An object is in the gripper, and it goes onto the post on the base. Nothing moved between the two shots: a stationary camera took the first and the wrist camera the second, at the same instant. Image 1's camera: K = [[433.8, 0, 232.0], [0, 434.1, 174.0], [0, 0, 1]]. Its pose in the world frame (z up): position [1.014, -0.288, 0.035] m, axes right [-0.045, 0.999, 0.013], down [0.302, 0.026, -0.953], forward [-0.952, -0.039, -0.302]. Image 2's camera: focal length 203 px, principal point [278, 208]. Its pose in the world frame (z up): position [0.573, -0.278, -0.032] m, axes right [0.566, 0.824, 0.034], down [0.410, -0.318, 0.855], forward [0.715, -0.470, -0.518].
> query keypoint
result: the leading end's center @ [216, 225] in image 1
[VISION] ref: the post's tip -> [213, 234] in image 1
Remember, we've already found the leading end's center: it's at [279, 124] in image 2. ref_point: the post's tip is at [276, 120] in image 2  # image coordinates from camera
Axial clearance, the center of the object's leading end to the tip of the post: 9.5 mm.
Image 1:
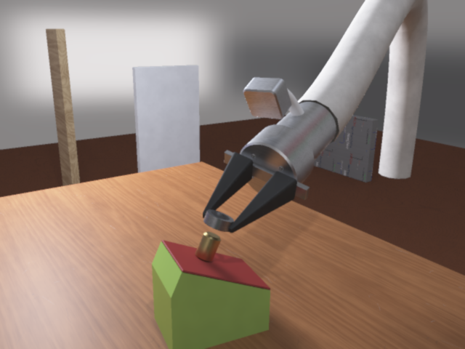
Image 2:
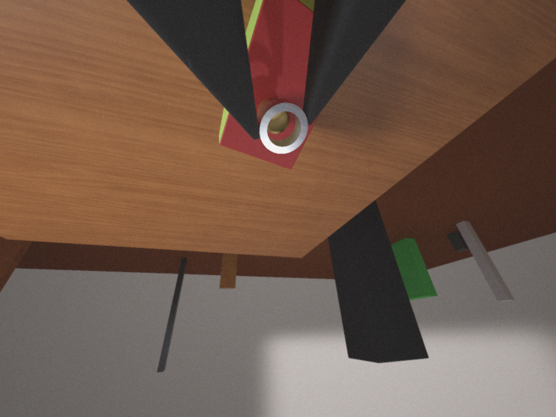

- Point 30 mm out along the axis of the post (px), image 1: [225, 206]
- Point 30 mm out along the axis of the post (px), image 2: [289, 134]
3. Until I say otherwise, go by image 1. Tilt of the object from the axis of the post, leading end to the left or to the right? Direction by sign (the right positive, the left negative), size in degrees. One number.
1
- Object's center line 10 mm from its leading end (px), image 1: [220, 216]
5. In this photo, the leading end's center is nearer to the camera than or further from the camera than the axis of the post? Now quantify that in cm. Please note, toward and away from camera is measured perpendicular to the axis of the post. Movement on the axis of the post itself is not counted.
0.02 cm further
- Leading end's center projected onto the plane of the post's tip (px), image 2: [276, 120]
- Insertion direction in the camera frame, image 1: [-0.39, 0.92, 0.11]
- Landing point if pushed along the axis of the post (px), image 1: [212, 234]
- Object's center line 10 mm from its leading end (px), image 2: [284, 129]
